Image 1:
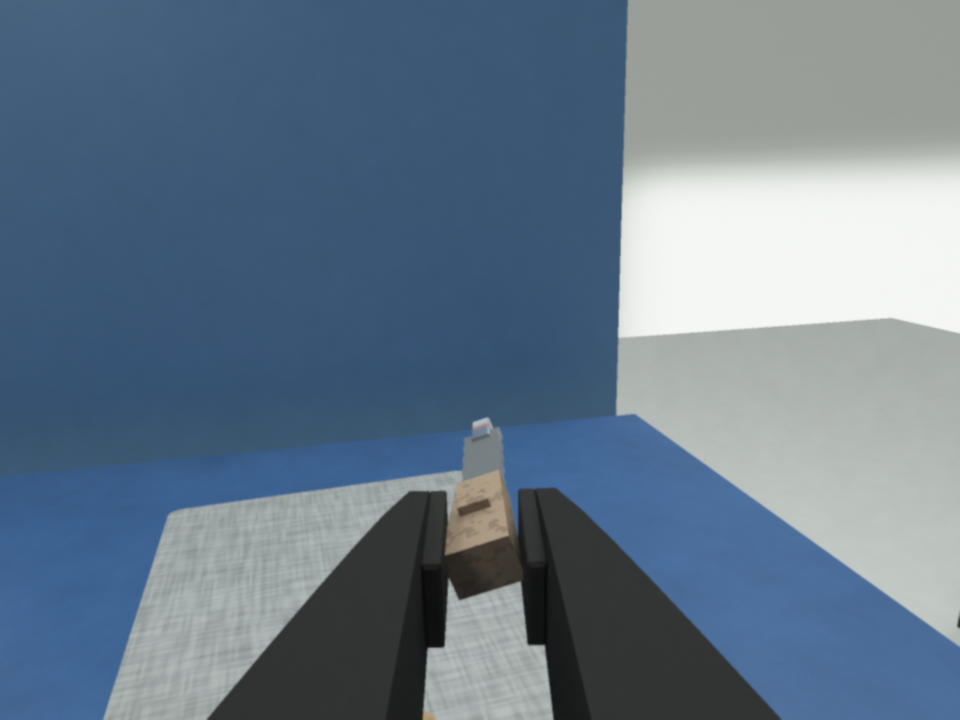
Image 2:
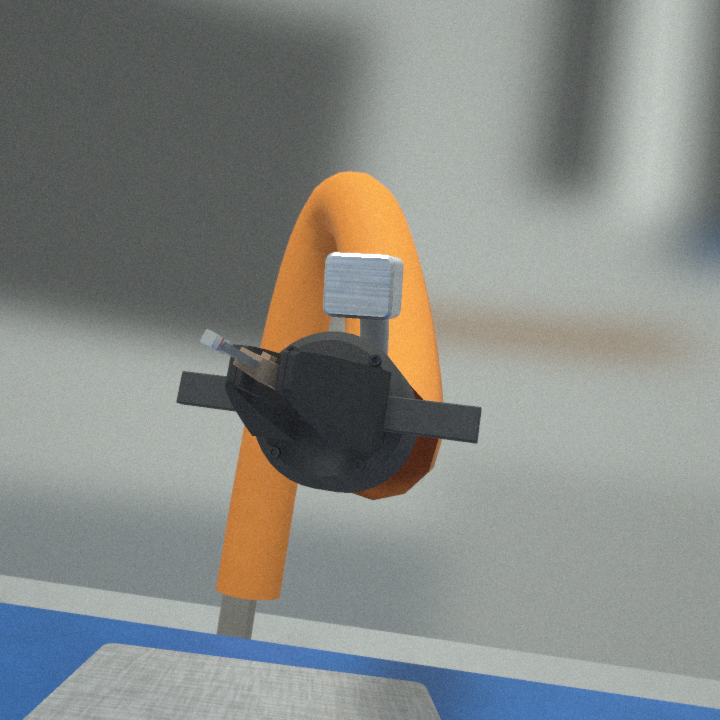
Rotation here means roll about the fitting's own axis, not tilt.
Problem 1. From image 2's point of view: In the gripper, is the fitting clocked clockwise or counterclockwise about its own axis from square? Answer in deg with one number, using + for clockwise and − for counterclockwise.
19
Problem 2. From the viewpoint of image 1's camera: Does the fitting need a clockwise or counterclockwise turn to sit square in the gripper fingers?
Clockwise
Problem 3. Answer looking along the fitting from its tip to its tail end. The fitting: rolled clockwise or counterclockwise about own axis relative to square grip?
Clockwise
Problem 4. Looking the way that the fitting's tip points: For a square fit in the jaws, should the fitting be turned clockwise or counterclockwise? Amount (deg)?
Clockwise, 19 degrees
